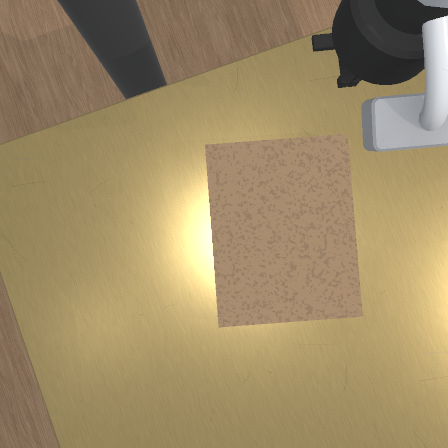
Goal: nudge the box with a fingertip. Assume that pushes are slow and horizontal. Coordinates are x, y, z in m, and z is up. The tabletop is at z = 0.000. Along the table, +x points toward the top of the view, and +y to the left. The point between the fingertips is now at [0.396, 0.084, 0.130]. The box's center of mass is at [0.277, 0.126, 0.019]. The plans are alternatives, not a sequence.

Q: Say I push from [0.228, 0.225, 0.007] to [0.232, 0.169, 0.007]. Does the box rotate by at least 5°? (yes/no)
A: yes

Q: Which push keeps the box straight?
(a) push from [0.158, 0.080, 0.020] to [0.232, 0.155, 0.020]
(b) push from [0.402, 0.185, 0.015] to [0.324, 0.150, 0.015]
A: (b)

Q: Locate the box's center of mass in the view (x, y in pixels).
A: [281, 230]
